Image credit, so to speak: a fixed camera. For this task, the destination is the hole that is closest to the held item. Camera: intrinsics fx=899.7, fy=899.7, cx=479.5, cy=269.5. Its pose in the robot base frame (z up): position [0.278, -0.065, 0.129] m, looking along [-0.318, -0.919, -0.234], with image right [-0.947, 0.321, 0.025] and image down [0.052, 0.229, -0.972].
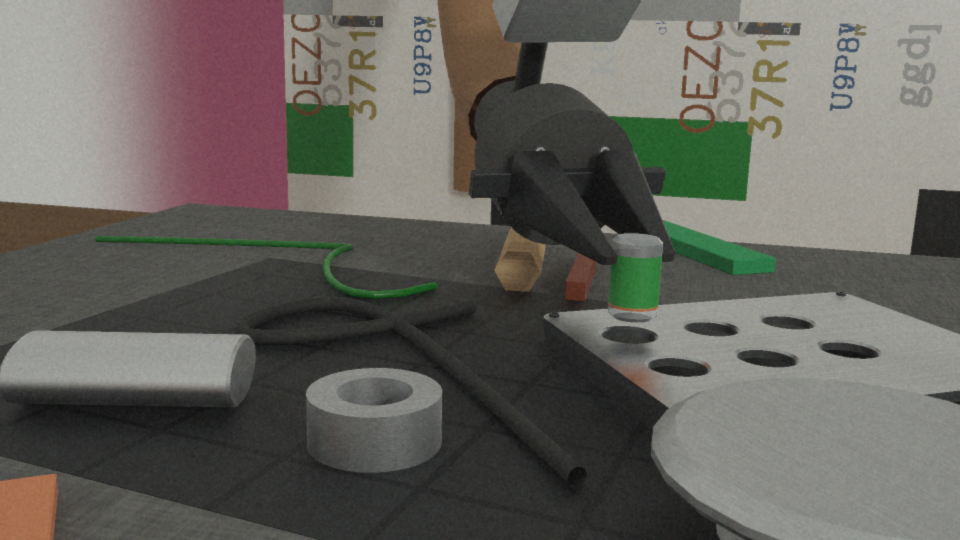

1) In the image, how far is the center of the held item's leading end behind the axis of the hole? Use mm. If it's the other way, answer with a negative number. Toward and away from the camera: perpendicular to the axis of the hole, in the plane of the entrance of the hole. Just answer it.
+3.2

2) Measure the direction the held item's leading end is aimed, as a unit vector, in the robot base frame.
[0.02, 0.03, -1.00]

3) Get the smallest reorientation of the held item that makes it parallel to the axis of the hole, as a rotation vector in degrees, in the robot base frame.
[-2, 1, 0]
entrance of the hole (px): (628, 334)
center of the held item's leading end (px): (632, 317)
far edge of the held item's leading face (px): (632, 312)
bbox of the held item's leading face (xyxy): [612, 312, 652, 322]
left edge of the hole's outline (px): (601, 332)
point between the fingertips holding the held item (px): (639, 259)
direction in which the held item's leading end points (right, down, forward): [-0.03, 0.98, 0.20]

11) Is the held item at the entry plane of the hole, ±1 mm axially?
no
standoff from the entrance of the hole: 6.7 mm
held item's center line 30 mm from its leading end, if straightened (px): (636, 248)
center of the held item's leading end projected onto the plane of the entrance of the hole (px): (631, 332)
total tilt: 2°
